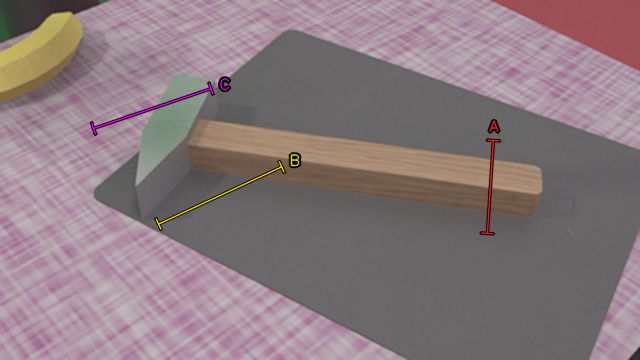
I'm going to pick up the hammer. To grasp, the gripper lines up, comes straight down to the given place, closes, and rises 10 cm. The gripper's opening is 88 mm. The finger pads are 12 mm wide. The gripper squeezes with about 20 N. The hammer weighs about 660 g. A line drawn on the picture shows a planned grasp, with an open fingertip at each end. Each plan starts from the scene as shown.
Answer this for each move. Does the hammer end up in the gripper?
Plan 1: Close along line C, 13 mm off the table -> No
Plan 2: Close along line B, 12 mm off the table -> No
